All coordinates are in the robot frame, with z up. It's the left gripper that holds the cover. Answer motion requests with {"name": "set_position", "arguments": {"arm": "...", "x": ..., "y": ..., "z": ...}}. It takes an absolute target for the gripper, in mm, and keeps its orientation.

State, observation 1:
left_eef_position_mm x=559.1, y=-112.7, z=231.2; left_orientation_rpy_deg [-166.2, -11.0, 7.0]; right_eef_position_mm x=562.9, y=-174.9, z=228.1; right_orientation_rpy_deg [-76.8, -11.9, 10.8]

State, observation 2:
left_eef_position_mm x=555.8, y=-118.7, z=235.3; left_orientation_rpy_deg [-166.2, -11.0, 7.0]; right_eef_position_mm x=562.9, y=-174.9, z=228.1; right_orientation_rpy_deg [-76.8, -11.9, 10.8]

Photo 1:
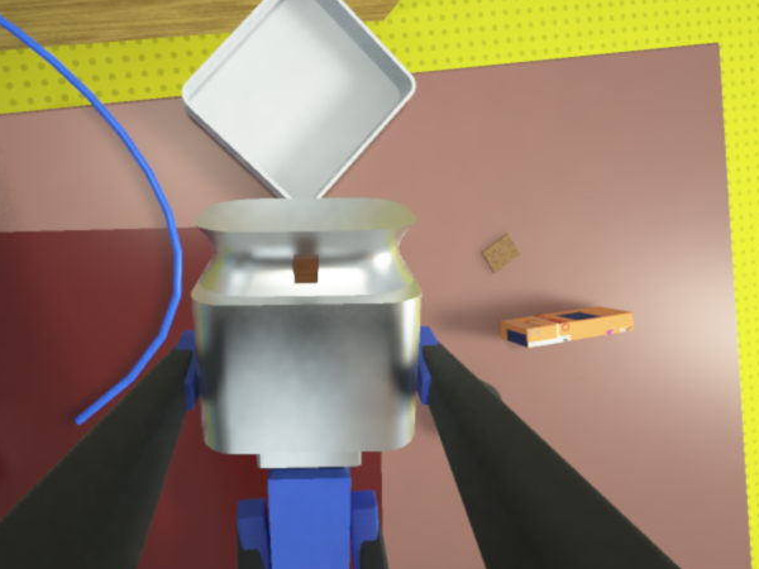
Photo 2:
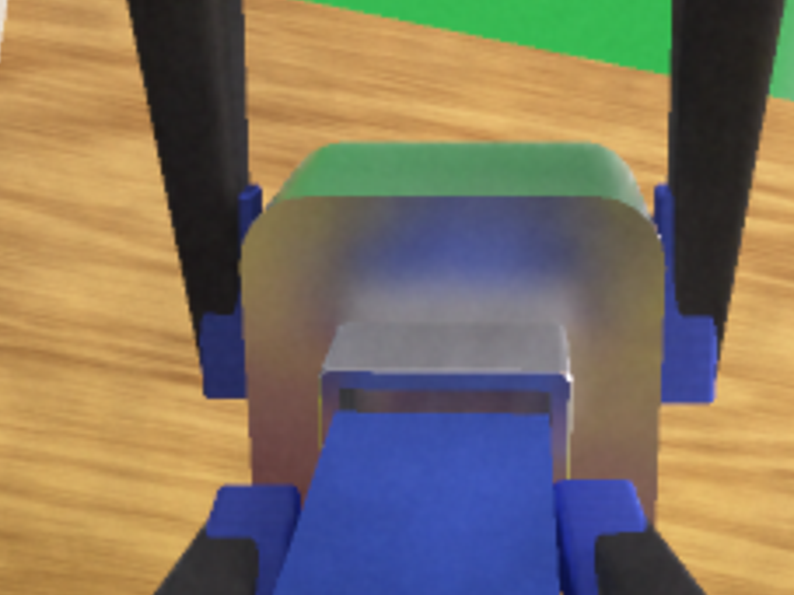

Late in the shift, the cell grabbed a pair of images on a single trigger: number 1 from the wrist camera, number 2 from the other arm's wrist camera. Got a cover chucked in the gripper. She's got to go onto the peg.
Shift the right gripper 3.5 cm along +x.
{"name": "set_position", "arguments": {"arm": "right", "x": 597.9, "y": -174.9, "z": 228.1}}
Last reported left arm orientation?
[-166.2, -11.0, 7.0]
